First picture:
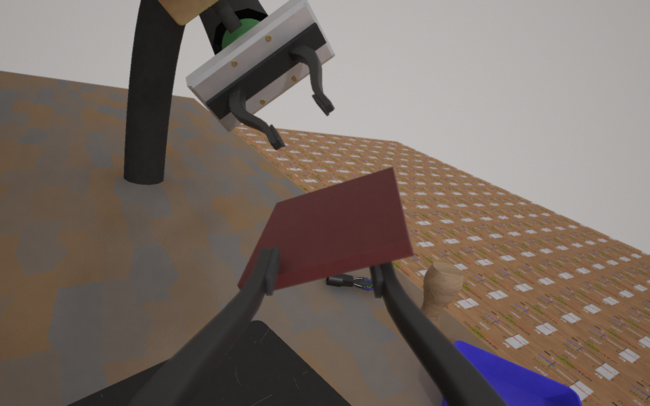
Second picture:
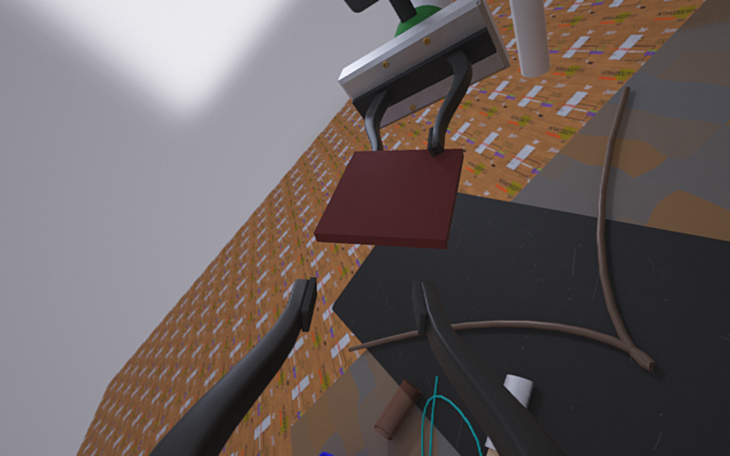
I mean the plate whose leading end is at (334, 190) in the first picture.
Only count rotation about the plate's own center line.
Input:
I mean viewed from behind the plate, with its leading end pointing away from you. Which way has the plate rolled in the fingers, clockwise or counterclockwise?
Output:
counterclockwise
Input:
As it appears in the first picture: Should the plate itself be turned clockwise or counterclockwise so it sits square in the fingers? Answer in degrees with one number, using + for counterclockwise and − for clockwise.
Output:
-22
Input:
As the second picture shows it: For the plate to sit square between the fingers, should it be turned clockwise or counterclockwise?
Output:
counterclockwise
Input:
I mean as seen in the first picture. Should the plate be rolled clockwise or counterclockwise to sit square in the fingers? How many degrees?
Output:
22° clockwise
